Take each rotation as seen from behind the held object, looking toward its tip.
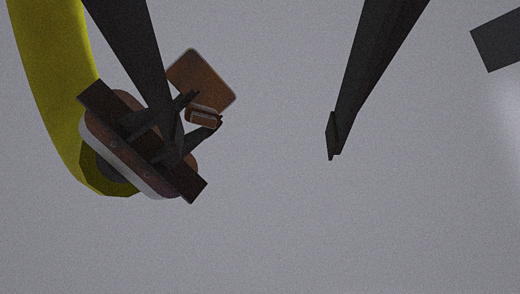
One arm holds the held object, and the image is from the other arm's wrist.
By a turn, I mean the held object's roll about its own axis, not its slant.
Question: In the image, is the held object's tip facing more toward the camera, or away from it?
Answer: Toward

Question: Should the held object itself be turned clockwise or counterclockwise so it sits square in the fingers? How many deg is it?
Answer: Counterclockwise, 31°
